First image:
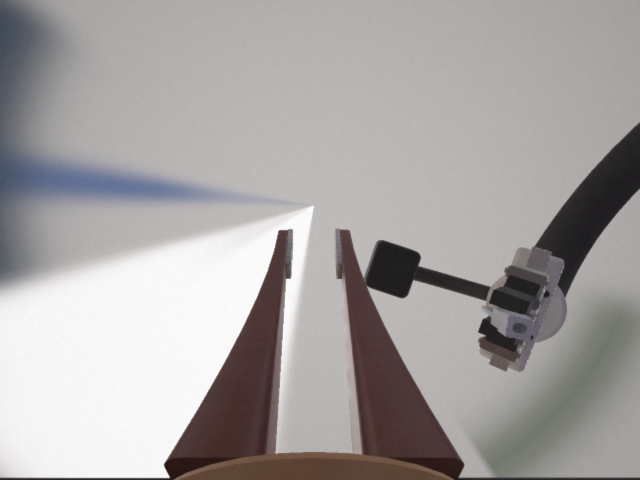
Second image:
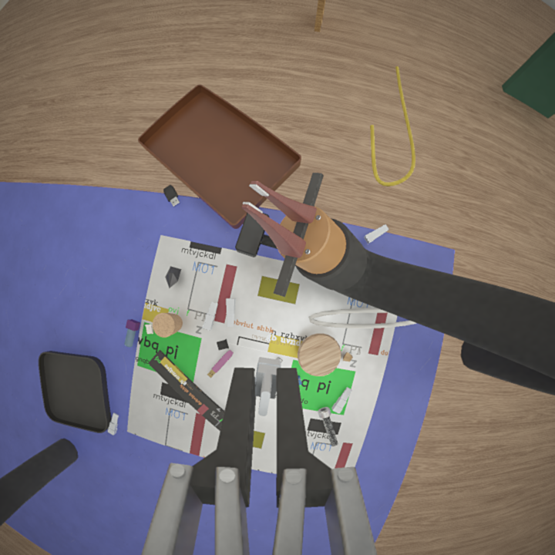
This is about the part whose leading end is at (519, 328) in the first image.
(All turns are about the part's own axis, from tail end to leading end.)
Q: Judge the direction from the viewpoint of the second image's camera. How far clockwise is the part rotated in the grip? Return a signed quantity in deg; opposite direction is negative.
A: 9

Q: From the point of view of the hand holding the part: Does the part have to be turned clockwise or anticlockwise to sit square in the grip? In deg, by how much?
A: 9 degrees anticlockwise

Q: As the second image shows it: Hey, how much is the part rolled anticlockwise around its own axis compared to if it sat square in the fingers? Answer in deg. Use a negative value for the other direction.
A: -9
